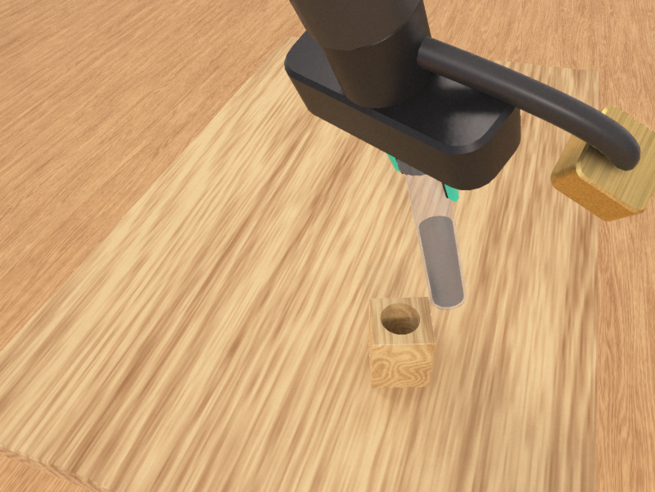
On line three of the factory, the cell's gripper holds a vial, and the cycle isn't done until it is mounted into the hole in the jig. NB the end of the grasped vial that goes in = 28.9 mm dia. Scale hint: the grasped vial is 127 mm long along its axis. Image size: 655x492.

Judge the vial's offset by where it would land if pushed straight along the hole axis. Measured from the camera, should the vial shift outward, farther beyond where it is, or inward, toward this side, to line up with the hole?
Inward
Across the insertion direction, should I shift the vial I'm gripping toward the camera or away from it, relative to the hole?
I should shift it toward the camera.
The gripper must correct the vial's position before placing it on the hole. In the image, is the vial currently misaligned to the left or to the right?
To the right
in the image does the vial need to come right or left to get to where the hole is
left
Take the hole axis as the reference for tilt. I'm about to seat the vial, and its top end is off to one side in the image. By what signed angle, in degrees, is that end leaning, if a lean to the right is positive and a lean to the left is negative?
-15°
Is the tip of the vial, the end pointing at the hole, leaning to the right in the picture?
Yes
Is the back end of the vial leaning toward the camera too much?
No
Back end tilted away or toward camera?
away
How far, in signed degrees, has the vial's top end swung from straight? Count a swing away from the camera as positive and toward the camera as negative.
+9°
